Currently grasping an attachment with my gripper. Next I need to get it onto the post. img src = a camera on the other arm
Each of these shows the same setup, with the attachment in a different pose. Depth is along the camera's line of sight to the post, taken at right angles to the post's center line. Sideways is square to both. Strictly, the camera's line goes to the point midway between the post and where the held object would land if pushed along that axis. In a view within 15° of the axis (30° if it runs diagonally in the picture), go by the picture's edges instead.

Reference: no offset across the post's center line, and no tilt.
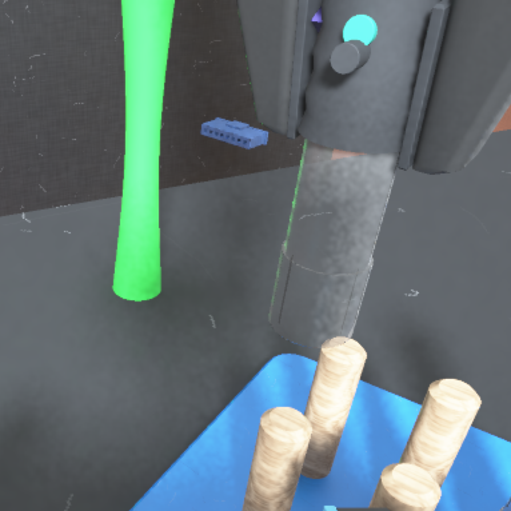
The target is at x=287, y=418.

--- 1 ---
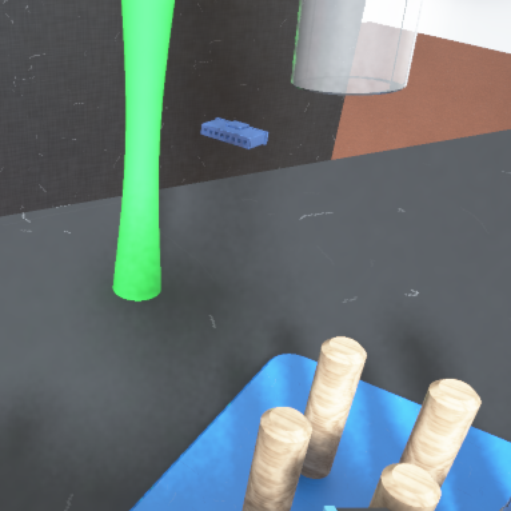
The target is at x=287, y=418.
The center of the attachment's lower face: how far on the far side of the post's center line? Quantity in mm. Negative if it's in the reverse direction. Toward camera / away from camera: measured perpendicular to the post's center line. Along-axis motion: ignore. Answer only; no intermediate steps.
-5
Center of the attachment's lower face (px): x=347, y=85
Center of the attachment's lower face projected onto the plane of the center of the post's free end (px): x=270, y=434

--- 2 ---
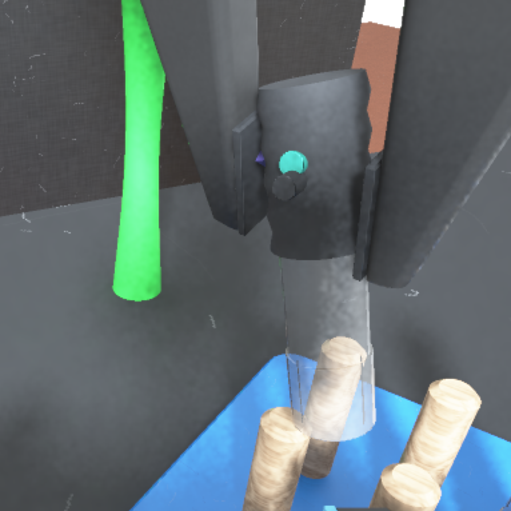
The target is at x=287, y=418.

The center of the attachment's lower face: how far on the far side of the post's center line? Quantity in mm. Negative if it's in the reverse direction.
-4
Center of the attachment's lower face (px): x=332, y=418
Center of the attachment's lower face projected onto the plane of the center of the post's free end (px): x=325, y=444

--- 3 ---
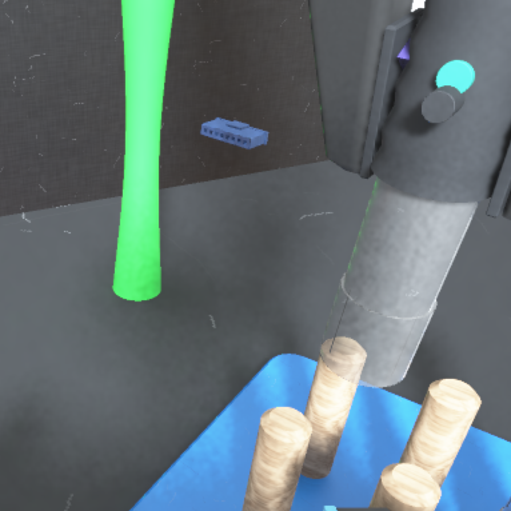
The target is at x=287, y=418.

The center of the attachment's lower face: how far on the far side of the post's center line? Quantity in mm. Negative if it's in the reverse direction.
-2
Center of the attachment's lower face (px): x=361, y=359
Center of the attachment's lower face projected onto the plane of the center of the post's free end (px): x=336, y=441

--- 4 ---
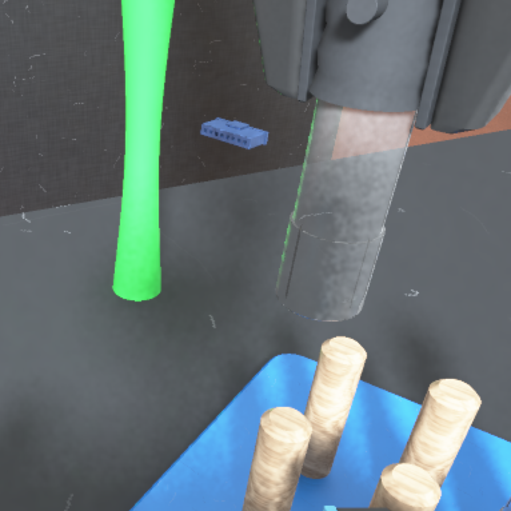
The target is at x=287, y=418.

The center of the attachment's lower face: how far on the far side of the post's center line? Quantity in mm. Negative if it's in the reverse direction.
0
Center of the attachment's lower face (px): x=318, y=298
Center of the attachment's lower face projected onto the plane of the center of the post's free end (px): x=288, y=419

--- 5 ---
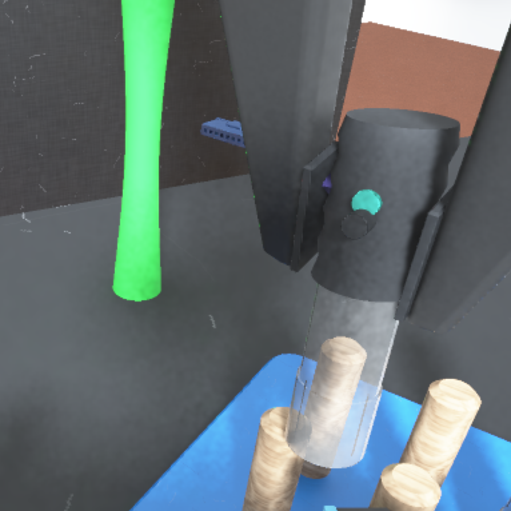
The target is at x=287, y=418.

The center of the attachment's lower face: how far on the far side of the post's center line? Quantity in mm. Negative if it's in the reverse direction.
-4
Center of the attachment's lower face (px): x=323, y=442
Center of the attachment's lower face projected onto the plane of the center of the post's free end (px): x=322, y=446

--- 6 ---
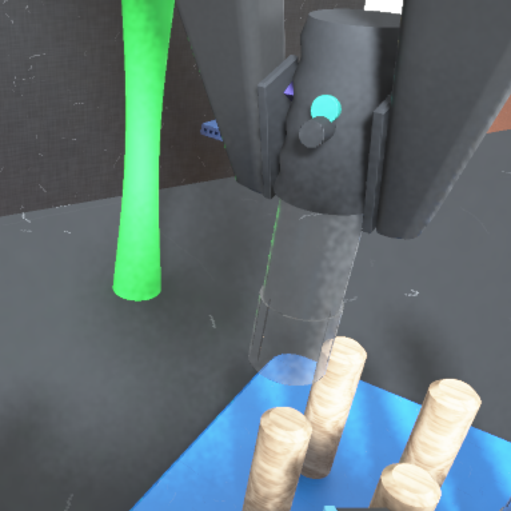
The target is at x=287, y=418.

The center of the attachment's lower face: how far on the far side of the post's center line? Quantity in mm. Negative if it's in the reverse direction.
1
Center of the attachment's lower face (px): x=286, y=361
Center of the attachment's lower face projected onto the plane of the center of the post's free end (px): x=275, y=411

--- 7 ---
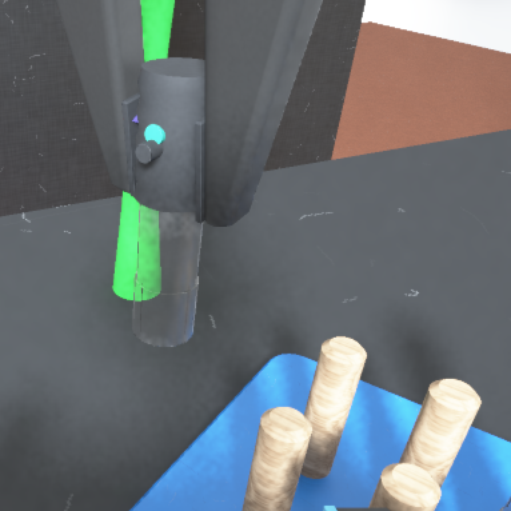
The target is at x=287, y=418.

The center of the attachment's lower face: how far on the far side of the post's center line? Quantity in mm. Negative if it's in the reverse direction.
22
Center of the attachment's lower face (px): x=162, y=329
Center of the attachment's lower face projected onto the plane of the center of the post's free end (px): x=162, y=330
